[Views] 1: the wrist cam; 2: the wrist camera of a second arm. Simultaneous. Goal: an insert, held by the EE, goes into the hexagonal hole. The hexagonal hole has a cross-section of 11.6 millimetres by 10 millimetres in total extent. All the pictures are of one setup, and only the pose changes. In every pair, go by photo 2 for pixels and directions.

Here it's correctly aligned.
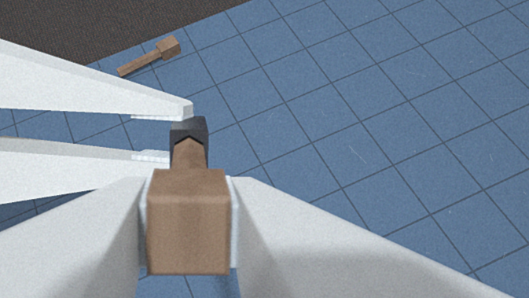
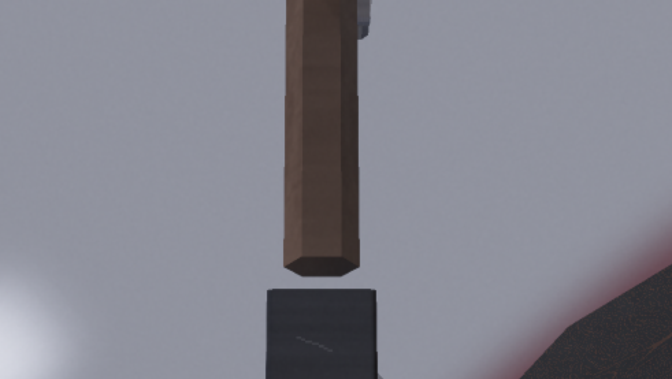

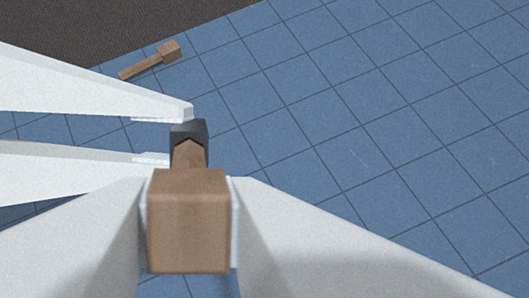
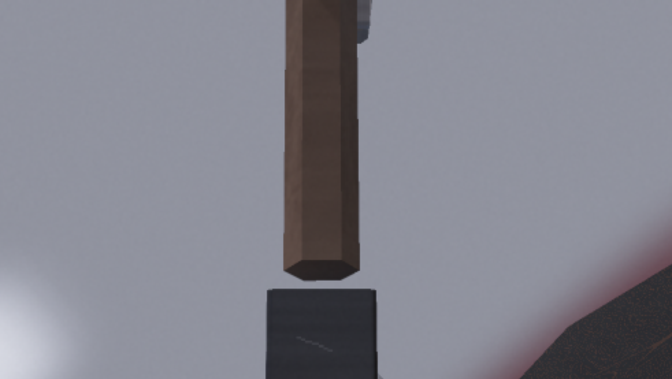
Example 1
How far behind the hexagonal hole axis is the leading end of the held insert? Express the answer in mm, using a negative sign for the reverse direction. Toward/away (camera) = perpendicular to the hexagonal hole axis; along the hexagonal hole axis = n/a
0.0
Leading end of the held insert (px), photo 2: [321, 270]
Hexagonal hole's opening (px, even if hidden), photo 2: [321, 302]
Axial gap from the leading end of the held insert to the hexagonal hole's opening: 4.9 mm

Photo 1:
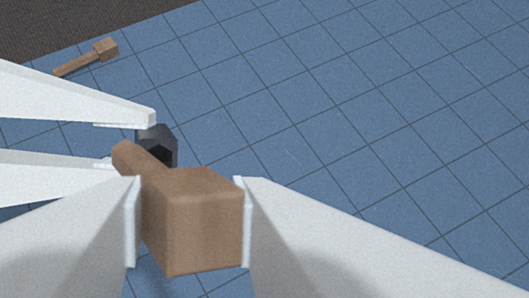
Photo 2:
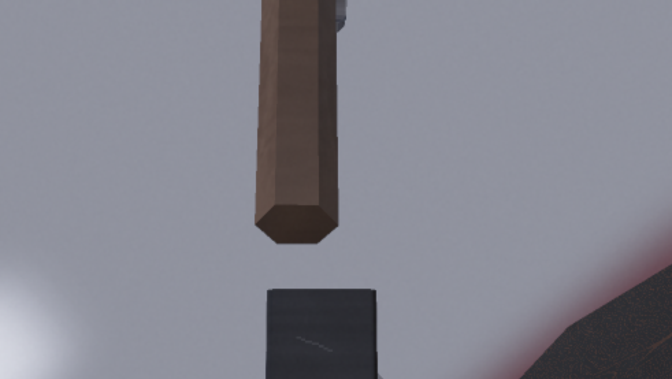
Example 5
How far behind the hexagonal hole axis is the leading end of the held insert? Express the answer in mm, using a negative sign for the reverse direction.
-11.5
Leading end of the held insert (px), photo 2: [296, 225]
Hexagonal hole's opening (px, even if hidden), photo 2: [321, 302]
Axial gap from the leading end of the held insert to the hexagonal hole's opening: 7.4 mm

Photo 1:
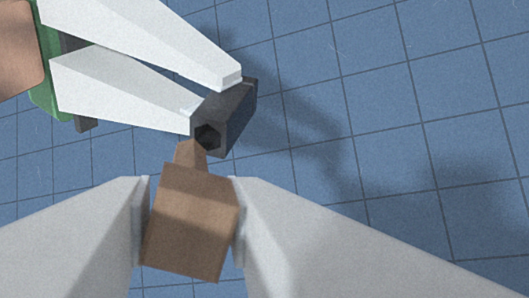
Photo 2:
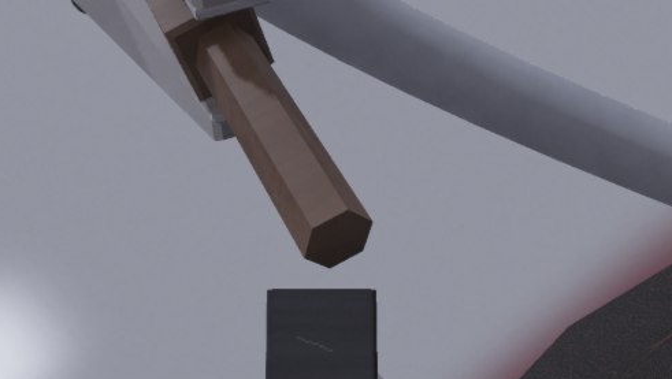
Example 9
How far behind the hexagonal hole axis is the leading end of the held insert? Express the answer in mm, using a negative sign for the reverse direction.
-3.3
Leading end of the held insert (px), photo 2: [338, 240]
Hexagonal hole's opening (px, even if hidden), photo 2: [321, 302]
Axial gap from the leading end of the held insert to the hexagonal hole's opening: 8.4 mm
